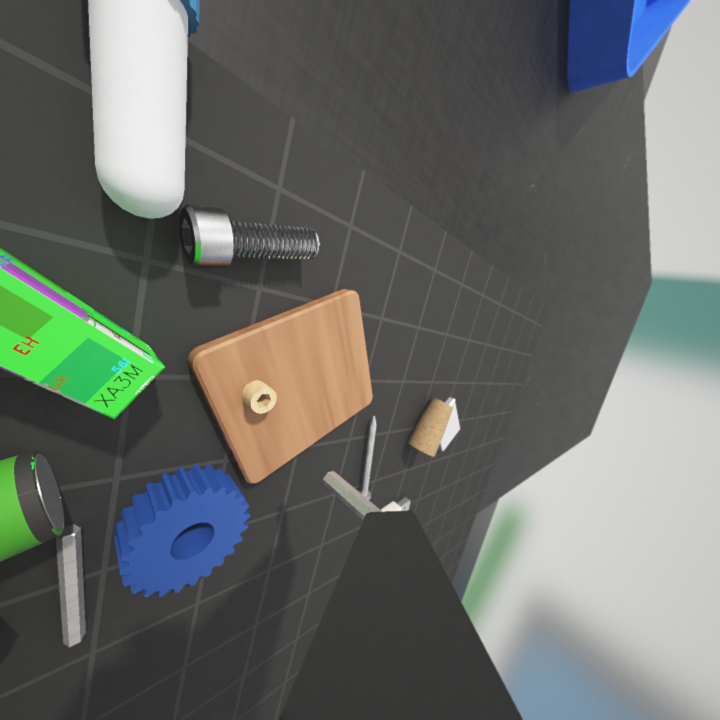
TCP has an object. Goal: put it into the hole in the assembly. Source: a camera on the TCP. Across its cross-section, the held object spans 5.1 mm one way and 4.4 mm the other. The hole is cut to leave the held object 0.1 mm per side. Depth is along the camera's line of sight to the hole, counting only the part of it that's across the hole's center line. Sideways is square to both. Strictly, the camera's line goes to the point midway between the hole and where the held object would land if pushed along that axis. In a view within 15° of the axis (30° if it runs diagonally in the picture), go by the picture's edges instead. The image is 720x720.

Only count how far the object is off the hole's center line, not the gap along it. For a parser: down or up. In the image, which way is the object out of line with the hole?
down
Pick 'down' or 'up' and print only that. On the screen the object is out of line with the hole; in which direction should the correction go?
up
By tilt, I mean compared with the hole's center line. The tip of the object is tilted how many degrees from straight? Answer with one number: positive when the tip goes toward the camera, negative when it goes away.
-2.8°
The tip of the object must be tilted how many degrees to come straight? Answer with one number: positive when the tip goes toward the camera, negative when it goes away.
+2.8°
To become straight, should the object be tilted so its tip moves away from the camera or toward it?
It should be tilted so its tip moves toward the camera.
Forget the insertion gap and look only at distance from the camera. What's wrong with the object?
Too far from the camera.
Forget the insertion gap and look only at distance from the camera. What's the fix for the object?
Move it toward the camera.
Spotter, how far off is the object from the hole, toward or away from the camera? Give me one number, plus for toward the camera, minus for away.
-23.9 mm
